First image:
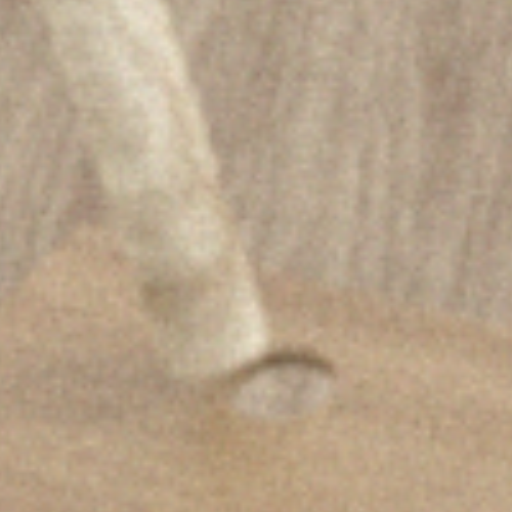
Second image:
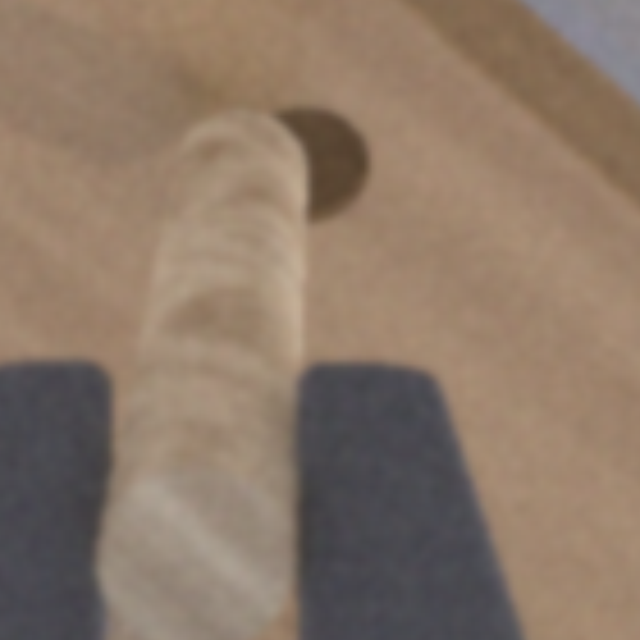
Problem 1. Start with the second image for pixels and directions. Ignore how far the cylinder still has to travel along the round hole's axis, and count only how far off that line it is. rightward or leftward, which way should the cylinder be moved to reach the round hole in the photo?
rightward
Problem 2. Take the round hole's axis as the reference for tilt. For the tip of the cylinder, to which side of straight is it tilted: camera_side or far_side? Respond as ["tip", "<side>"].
["tip", "far_side"]
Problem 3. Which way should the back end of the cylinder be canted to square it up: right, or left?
It should be canted right.
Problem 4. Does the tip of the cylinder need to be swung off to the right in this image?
No.
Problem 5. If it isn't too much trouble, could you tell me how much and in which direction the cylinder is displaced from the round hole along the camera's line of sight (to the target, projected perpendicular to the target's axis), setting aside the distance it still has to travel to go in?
2.0 mm toward the camera
